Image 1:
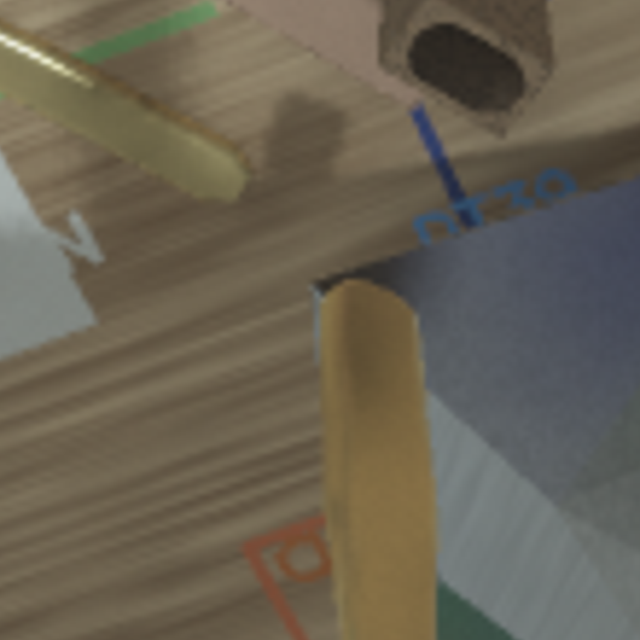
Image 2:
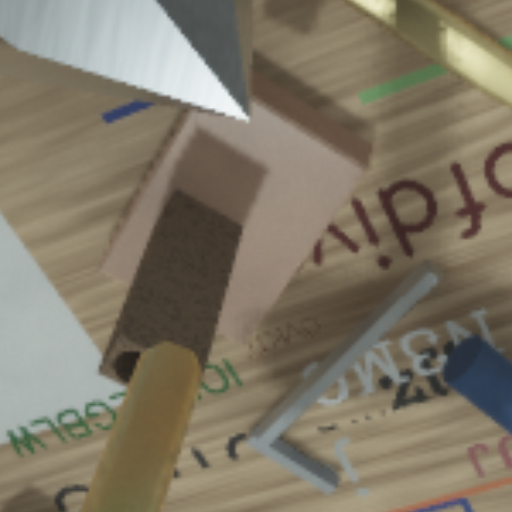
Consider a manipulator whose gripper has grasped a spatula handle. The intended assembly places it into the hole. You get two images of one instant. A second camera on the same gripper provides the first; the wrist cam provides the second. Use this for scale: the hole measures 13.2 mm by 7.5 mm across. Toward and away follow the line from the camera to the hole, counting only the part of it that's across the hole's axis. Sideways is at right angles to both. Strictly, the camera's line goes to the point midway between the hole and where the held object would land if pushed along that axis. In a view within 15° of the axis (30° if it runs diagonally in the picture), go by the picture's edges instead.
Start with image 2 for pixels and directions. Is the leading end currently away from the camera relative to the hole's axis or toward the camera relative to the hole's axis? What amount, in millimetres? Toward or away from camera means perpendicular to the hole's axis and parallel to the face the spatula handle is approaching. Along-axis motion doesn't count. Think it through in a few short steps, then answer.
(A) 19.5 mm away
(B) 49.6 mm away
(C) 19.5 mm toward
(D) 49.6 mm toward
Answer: Image 2: leading end at x=177, y=351, hole at x=149, y=375
Image 1: leading end at x=369, y=295, hole at x=467, y=69
Let g be the gap along the axis, d the offset away from image 2's camera, and s the offset to the right in image 2
s ≈ 3.0 mm
In image 2 it looks -4.9 mm out along the axis: 0.63 g + 0.77 d - 0.01 s = -4.9
In image 1 it looks 22.1 mm out along the axis: 0.45 g - 0.82 d - 0.36 s = 22.1
Solving: g = 16.1 mm, d = -19.5 mm
Answer: C
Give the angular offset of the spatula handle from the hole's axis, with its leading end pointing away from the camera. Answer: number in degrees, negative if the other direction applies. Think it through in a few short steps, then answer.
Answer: If it were straight, the spatula handle would be seen about 38° from end-on
It's seen about 43° from end-on
Its back end leans 43 - 38 = 5° away from the camera, so its leading end points toward the camera
Answer: -5
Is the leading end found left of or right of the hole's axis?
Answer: Right
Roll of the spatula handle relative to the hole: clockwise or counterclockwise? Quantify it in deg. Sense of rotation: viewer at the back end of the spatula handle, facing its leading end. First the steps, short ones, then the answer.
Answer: Across its leading end, its midline runs from x=158, y=344 to x=195, y=358
Matched to the hole, that would run from x=159, y=342 to x=194, y=360
So it's rolled about 10° counterclockwise
Answer: Counterclockwise, 10°
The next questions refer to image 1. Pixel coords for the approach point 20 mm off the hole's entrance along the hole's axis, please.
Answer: x=471, y=164
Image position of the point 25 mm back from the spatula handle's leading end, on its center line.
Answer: x=376, y=436
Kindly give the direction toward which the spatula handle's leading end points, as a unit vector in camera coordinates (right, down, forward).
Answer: [-0.11, -0.32, 0.94]
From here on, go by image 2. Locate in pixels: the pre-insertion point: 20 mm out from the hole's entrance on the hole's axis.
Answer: x=125, y=449
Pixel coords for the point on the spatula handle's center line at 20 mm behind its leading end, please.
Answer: x=146, y=441
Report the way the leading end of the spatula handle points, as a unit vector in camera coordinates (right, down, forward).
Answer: [0.06, -0.71, 0.70]
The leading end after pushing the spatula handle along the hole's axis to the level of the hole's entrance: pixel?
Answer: x=194, y=294
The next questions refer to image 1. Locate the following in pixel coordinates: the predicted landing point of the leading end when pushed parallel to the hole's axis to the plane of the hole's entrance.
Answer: x=373, y=211
